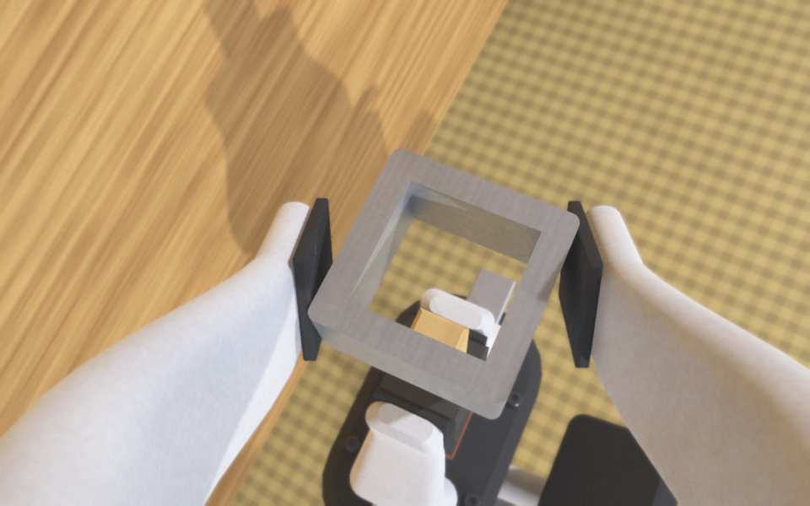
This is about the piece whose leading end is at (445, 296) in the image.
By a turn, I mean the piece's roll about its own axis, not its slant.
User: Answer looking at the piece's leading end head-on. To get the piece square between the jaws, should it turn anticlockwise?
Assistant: no
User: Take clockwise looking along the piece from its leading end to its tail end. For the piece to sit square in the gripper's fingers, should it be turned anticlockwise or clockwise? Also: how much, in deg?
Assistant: clockwise, 23 degrees
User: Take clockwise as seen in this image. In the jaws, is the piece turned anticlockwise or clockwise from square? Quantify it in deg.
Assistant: clockwise, 23 degrees
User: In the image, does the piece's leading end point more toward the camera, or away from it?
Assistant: away
